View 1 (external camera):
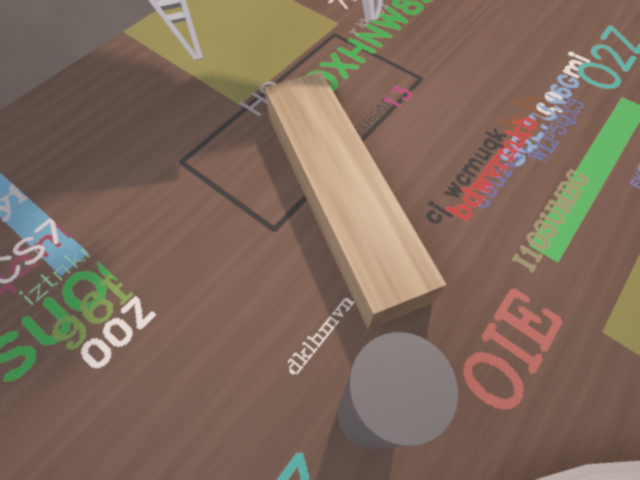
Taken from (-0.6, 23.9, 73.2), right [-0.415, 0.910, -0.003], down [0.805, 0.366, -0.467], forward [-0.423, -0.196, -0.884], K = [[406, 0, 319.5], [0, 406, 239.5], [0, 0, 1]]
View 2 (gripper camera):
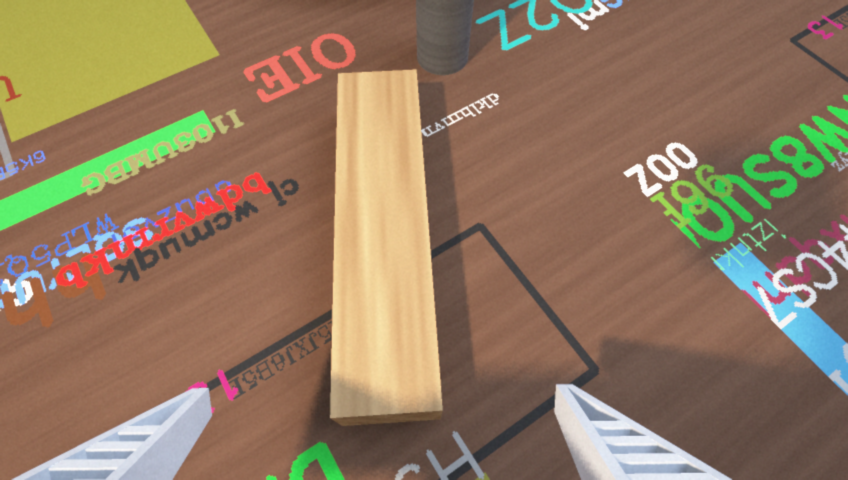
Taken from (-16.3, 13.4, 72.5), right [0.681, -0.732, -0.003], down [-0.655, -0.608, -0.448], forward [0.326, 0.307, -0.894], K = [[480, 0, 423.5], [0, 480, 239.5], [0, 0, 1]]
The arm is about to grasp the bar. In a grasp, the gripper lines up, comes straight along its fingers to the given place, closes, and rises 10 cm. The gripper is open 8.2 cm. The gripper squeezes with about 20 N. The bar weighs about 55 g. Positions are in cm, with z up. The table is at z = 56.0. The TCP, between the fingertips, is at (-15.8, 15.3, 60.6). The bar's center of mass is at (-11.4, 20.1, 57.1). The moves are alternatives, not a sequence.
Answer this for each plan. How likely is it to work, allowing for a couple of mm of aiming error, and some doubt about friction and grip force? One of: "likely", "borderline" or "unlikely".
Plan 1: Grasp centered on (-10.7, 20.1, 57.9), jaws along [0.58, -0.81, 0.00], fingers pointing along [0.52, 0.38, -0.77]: likely
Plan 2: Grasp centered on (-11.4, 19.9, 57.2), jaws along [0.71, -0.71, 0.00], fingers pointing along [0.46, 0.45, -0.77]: likely
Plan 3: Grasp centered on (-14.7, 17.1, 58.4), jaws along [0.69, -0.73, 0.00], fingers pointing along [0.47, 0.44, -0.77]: unlikely
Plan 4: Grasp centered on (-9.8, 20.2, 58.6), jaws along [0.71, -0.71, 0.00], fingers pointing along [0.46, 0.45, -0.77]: unlikely
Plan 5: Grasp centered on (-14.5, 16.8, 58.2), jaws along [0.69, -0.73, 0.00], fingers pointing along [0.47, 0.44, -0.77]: borderline
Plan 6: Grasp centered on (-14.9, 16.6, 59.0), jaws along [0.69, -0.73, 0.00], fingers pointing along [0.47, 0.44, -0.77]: unlikely
